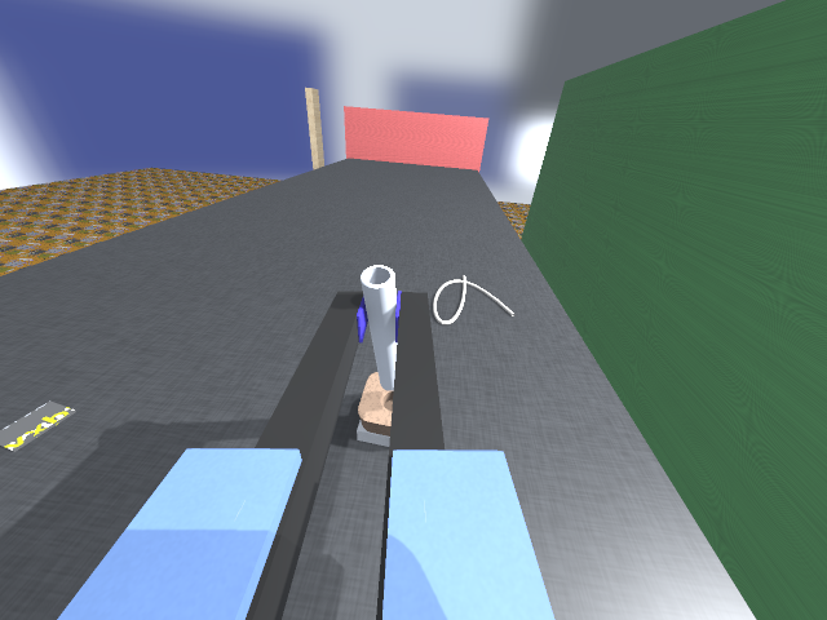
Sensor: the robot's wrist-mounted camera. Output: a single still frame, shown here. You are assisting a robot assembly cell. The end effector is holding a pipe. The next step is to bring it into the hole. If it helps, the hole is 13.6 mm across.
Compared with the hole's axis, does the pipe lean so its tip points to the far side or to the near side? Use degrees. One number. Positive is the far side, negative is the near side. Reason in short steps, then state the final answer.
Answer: If it were straight, the pipe would be seen about 28° from end-on
It's seen about 28° from end-on
Its rear end leans 28 - 28 = 0°
Final answer: 0
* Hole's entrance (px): (393, 400)
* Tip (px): (391, 380)
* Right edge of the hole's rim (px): (403, 398)
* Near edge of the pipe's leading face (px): (391, 390)
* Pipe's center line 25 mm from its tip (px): (388, 358)
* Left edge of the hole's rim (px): (382, 401)
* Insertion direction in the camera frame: [-0.02, 0.66, 0.75]
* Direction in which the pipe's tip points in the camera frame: [0.00, 0.66, 0.75]
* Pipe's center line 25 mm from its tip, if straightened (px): (389, 358)
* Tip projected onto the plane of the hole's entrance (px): (392, 399)
